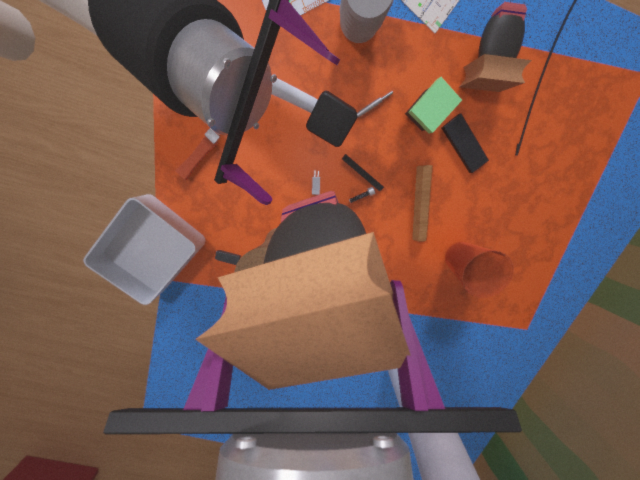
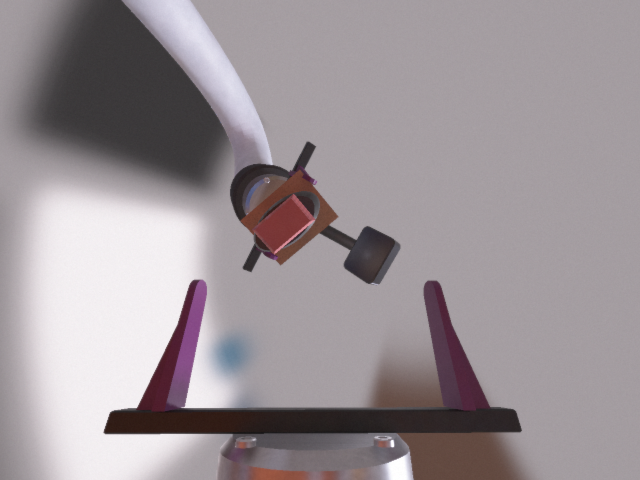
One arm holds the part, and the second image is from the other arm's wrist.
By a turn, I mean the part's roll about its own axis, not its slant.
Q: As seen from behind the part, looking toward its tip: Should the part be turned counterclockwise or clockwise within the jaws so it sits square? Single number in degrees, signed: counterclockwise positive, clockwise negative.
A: -22

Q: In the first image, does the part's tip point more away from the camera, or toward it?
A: away
